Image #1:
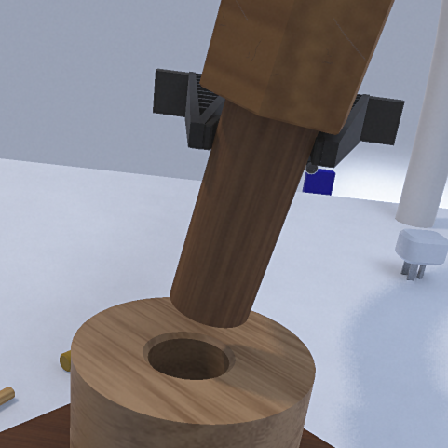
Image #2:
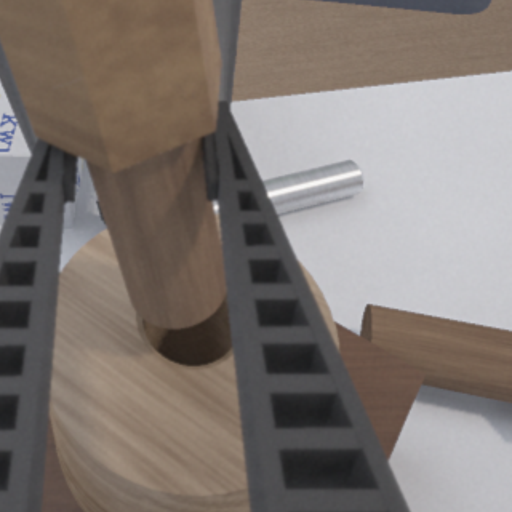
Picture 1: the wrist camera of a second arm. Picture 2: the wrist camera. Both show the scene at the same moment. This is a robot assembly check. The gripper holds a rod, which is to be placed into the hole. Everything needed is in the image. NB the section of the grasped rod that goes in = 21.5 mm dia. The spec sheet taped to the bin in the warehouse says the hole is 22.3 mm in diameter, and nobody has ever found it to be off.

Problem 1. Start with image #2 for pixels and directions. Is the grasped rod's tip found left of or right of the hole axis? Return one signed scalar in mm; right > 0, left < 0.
-3.5
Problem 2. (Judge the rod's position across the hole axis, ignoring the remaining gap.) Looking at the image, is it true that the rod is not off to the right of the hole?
Yes
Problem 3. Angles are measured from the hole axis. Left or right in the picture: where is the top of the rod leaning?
Left
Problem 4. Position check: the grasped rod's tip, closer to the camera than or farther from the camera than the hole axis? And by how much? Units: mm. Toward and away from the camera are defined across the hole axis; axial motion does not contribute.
1.7 mm closer
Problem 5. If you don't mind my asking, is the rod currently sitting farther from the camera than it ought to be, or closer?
closer
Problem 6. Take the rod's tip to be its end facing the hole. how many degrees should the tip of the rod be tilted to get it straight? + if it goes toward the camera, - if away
-3°
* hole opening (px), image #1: (189, 354)
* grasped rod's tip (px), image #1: (209, 303)
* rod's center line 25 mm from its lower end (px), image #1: (238, 217)
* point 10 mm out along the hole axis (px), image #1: (193, 321)
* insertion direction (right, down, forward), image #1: [-0.11, 0.90, 0.43]
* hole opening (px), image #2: (191, 315)
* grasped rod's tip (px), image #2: (177, 283)
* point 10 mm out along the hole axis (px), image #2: (192, 291)
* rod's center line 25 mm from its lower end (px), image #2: (157, 204)
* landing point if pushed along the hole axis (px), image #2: (175, 320)
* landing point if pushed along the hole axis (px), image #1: (203, 354)
